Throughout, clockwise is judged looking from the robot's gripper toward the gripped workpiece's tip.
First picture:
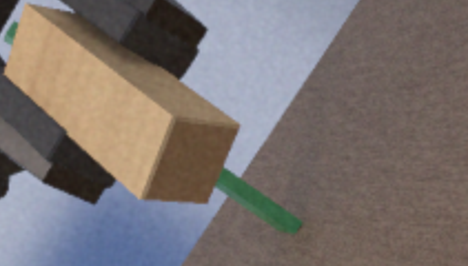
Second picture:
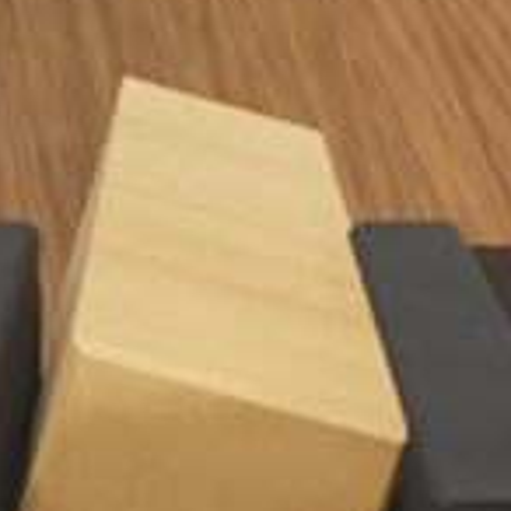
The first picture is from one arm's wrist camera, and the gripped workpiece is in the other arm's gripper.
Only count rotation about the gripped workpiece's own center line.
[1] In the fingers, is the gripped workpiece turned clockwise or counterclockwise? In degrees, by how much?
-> 16° clockwise
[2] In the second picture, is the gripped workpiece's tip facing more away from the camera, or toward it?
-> away
